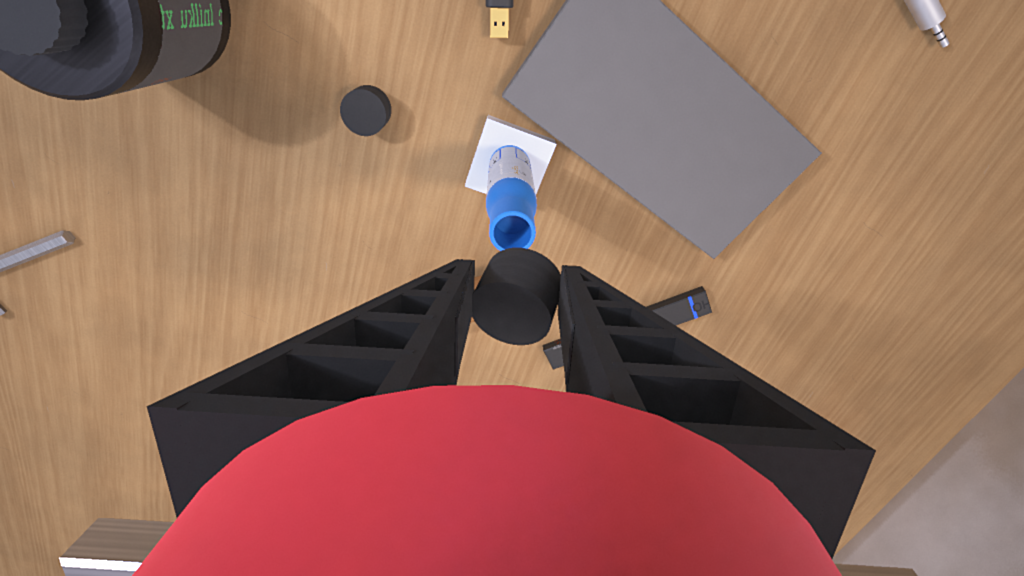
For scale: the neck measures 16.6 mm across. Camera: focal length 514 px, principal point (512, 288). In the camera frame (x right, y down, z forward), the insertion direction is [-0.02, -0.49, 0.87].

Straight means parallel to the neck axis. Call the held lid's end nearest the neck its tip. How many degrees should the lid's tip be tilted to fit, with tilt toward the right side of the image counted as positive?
-17.5°
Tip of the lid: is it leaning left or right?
Right.
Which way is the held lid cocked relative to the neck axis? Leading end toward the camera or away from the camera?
toward
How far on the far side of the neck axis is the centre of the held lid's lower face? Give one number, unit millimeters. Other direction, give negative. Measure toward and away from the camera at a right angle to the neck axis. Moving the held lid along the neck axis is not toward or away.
-6.8
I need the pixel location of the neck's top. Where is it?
(512, 233)
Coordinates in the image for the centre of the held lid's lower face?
(524, 279)
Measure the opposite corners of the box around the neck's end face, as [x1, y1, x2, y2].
[489, 211, 535, 254]
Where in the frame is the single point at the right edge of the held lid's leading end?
(563, 284)
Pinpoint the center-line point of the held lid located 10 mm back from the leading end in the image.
(514, 303)
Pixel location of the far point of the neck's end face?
(513, 254)
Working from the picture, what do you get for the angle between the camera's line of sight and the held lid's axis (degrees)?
42.4°
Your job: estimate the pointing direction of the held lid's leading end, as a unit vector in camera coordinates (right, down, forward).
[0.28, -0.64, 0.72]
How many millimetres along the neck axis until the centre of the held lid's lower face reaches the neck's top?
47.4 mm
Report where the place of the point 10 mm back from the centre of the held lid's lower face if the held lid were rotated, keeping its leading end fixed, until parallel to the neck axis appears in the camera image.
(526, 297)
